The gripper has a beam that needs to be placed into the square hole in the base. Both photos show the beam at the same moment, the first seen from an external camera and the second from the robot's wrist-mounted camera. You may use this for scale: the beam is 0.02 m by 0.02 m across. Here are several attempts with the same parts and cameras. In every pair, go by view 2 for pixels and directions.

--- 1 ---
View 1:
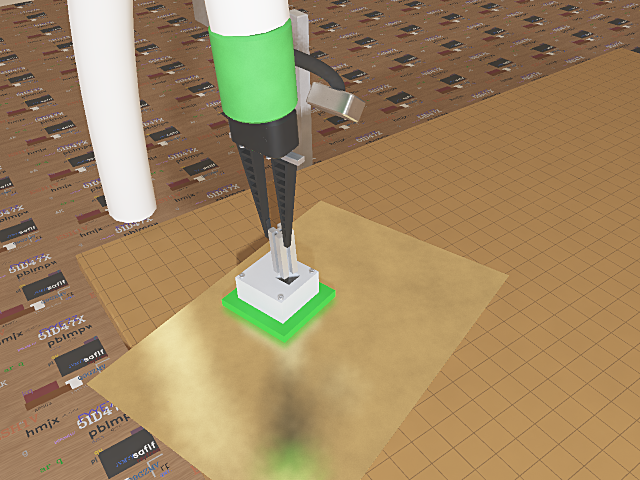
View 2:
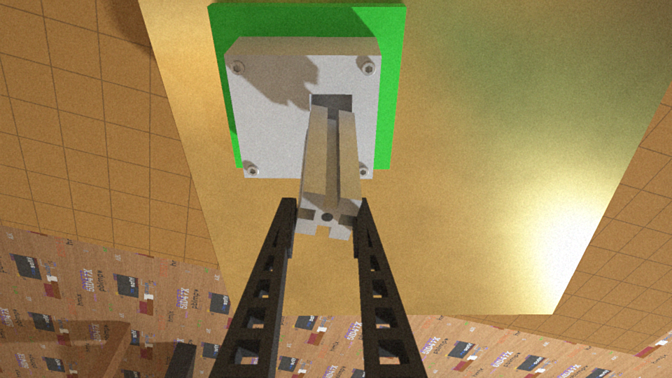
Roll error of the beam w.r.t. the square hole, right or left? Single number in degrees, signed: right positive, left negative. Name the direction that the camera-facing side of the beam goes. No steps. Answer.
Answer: 12
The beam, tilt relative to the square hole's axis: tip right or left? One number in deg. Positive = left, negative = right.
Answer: 1
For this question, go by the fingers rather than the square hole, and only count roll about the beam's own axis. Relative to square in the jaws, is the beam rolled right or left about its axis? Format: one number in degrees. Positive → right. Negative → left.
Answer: 12

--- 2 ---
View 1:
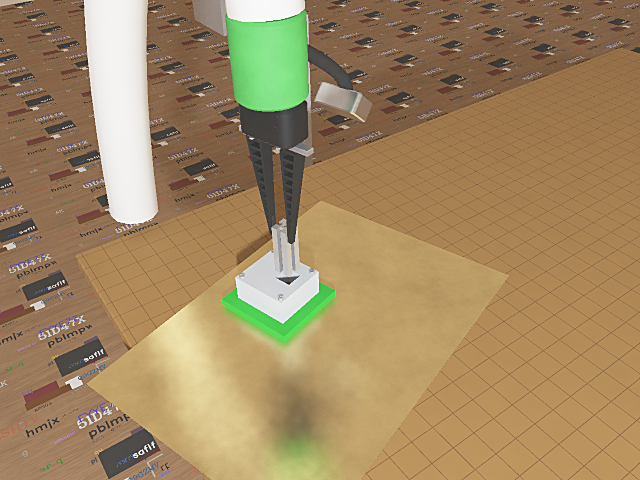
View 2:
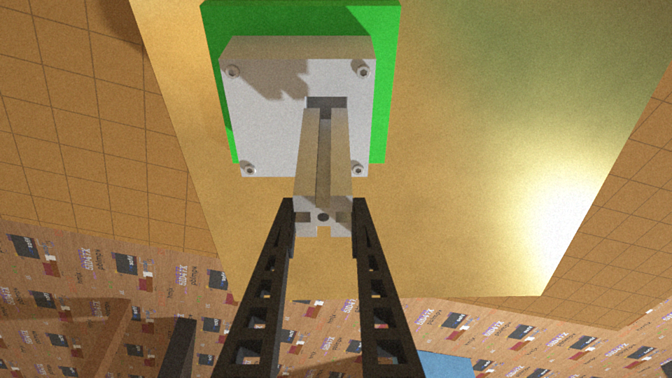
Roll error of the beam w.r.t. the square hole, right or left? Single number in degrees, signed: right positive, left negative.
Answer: 0
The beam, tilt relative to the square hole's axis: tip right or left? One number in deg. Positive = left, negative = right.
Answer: 0
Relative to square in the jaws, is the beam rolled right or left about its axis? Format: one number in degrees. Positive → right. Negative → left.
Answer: 0

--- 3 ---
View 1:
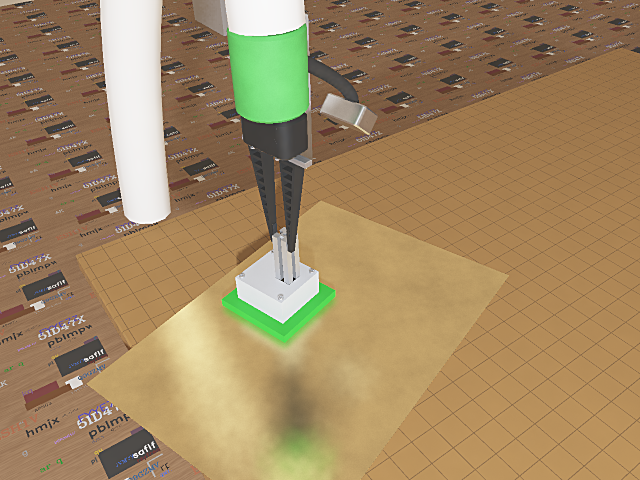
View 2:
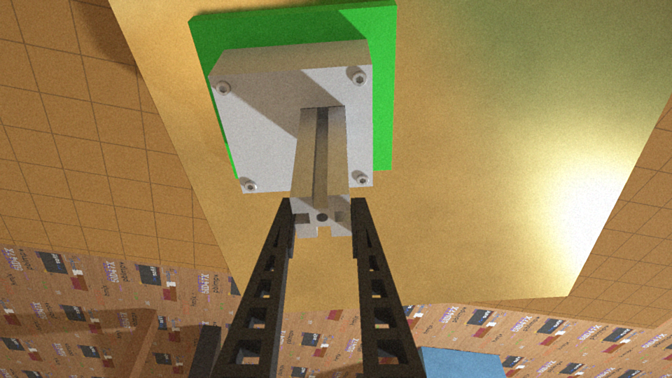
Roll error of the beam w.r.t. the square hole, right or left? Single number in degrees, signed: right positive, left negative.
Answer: 0
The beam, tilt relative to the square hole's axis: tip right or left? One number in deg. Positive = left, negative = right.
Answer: 0
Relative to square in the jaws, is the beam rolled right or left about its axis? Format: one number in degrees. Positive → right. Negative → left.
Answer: -4
